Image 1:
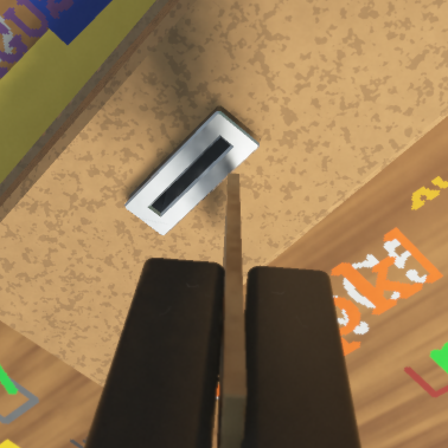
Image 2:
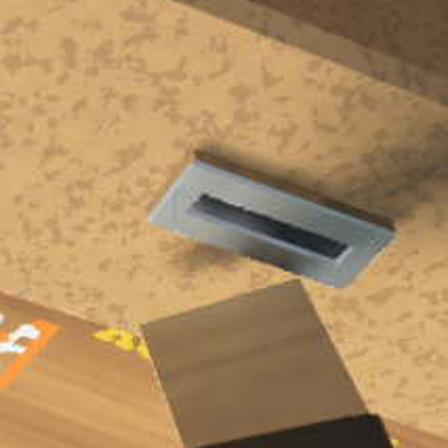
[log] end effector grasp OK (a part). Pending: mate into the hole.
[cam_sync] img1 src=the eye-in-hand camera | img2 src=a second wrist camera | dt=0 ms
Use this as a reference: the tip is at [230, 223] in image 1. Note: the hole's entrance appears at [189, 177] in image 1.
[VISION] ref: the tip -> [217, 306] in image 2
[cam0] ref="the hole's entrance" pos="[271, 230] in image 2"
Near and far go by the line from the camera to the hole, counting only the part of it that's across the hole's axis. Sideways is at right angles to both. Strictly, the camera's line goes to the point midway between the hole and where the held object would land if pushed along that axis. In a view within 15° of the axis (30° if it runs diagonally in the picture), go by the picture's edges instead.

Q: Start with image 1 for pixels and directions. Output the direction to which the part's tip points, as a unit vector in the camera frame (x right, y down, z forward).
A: [0.03, -0.28, 0.96]

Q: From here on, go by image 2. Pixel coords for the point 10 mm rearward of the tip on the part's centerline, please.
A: [242, 362]

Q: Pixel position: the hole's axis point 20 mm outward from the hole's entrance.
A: [297, 349]

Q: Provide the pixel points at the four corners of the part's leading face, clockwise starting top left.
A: [138, 324], [298, 276], [298, 287], [140, 334]

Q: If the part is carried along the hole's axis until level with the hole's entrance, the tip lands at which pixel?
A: [214, 288]

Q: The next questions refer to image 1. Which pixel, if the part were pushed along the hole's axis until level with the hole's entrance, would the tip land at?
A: [231, 213]

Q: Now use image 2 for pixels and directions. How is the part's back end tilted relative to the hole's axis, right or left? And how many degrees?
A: 10.1° right

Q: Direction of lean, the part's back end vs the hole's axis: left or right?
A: right

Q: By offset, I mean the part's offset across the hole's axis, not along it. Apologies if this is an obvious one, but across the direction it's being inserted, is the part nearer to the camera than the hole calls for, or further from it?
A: further

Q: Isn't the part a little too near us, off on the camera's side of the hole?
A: No

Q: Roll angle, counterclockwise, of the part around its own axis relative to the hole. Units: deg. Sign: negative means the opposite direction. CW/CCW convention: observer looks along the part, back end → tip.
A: 39.0

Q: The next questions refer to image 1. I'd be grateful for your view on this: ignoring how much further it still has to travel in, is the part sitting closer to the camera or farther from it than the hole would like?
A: farther

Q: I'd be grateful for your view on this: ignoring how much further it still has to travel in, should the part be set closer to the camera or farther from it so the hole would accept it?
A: closer
